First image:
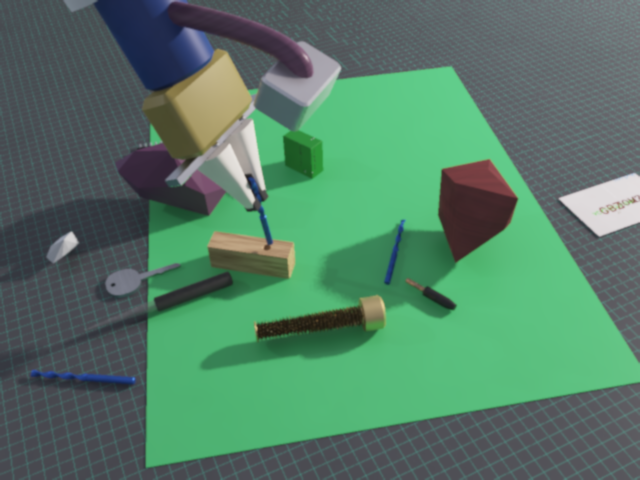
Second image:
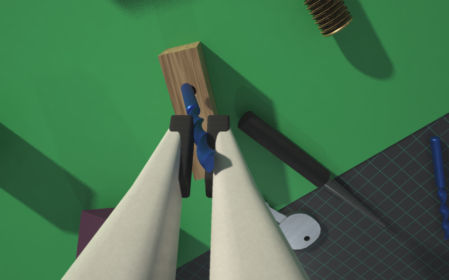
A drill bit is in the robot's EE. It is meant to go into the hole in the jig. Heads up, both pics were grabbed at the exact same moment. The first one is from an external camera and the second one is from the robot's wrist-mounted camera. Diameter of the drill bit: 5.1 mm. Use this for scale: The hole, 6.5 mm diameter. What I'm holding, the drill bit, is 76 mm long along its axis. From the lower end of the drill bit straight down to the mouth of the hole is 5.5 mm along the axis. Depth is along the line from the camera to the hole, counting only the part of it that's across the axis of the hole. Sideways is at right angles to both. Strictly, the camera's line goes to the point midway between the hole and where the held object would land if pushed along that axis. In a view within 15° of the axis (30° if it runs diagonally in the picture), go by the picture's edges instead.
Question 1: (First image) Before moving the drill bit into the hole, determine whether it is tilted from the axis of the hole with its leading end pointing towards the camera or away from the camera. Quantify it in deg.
Away, 8.6°
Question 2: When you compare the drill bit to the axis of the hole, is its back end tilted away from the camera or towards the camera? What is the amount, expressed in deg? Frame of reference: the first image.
Towards, 8.6°
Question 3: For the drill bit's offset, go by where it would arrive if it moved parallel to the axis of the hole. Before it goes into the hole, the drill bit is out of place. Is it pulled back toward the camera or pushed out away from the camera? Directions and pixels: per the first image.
Pulled back
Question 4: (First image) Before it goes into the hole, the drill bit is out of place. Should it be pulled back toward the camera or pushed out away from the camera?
Pushed out
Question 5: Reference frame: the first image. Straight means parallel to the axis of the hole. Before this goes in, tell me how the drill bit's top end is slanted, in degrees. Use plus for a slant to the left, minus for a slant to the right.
+6.1°
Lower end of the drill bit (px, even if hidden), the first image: (270, 242)
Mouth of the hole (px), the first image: (266, 247)
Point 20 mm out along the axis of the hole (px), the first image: (264, 229)
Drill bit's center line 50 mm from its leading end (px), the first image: (258, 202)
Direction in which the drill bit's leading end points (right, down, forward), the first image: [0.11, 0.59, 0.80]
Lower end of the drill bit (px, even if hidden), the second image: (186, 88)
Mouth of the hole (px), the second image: (189, 91)
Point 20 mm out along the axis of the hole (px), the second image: (184, 104)
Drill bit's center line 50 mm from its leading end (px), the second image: (198, 127)
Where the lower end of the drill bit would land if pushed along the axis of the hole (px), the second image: (187, 85)
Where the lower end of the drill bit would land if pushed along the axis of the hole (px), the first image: (270, 247)
